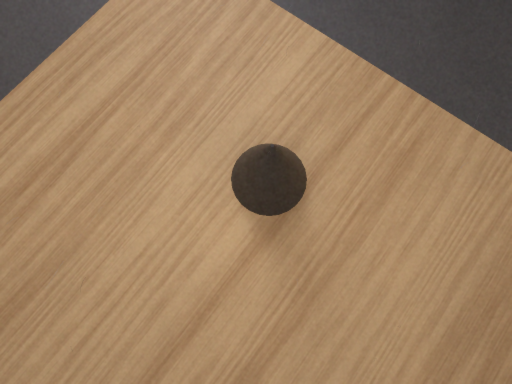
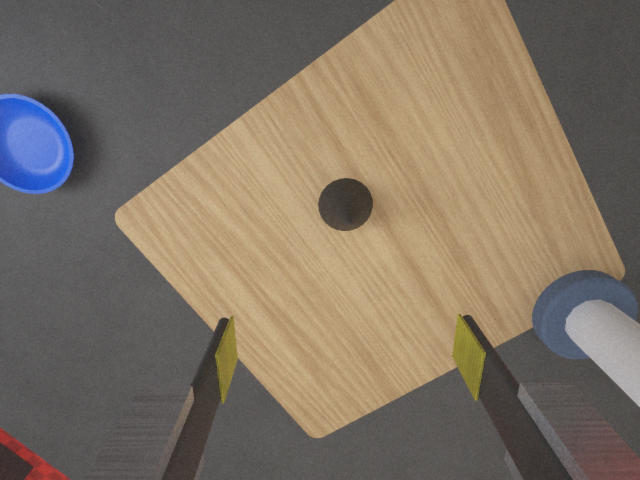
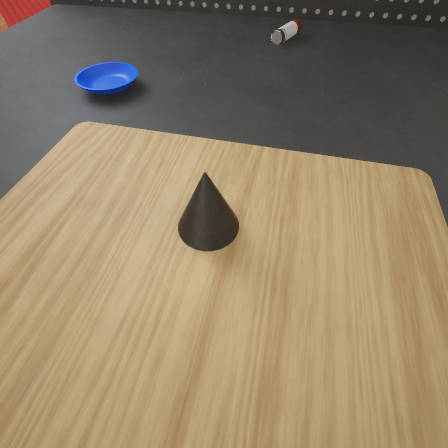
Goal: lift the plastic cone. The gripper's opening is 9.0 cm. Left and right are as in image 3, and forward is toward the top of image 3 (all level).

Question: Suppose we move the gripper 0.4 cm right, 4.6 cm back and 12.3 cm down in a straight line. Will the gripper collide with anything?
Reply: No
